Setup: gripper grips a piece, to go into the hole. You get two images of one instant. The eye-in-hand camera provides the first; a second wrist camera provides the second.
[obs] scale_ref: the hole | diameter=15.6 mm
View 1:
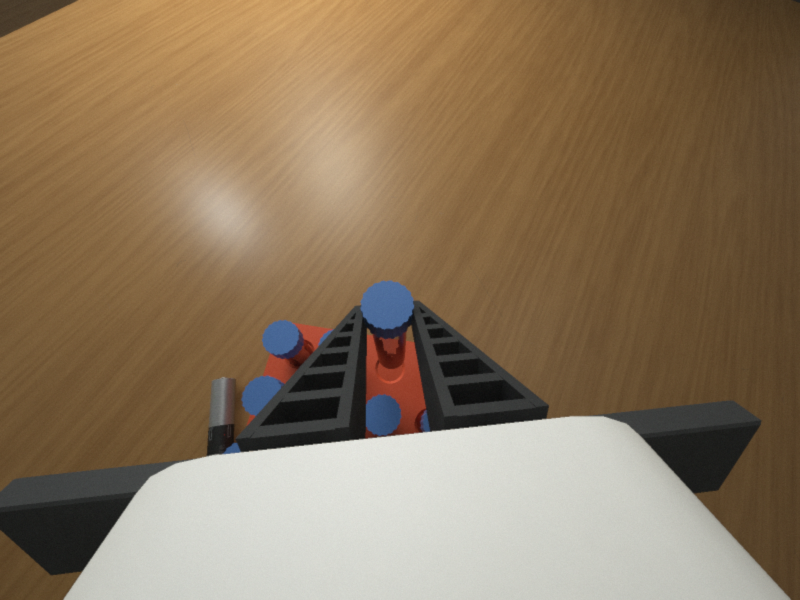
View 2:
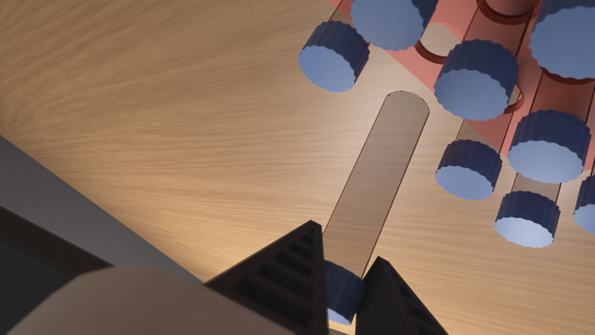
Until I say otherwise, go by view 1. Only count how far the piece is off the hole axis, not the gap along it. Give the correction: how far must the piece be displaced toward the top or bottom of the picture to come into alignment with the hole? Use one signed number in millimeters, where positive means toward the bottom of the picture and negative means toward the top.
+1.7 mm
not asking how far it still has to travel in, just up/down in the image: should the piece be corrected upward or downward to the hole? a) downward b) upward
a
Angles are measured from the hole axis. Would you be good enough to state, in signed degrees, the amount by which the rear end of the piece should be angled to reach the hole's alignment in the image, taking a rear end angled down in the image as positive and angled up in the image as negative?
+3°
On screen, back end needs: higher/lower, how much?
Lower, 3°
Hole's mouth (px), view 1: [390, 368]
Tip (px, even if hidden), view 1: [391, 356]
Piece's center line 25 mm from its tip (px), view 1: [390, 342]
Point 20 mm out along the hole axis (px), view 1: [390, 361]
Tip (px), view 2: [407, 104]
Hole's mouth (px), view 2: [439, 43]
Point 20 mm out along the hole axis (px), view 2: [418, 86]
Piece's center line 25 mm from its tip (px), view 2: [379, 169]
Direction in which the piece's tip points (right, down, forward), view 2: [0.43, -0.82, 0.38]
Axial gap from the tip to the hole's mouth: 27.2 mm
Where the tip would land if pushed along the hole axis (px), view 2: [435, 46]
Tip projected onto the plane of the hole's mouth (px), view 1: [390, 365]
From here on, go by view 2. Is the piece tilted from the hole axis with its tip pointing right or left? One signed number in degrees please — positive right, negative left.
-2
